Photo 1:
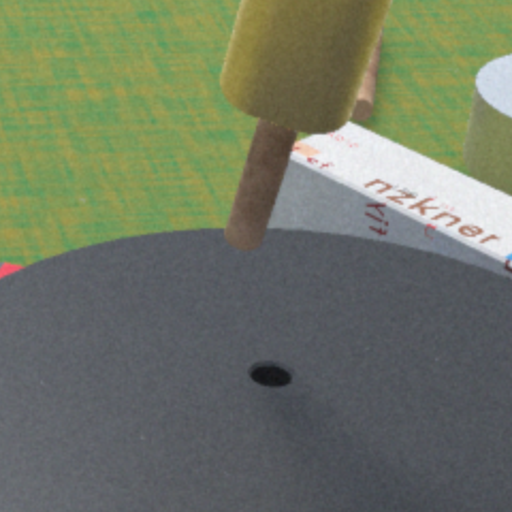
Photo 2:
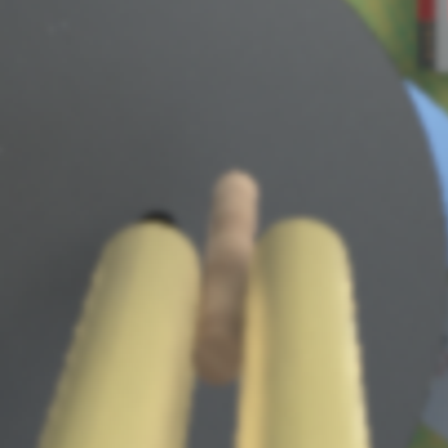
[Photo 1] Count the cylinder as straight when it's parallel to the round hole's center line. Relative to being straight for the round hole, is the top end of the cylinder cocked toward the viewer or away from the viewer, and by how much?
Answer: Toward the viewer, 18.6°
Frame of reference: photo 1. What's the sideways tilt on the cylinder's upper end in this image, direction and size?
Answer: Right, 8.4°
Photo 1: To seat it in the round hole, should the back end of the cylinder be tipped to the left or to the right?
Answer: left
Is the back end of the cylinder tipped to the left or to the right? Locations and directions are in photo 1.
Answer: right
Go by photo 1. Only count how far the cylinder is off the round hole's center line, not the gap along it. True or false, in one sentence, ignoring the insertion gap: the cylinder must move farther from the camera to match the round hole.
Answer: False, it must not move farther from the camera.
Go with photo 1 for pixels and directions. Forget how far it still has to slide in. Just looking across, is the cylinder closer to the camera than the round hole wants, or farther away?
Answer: farther away
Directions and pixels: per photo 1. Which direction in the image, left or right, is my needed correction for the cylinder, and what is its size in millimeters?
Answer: Right, 5.8 mm
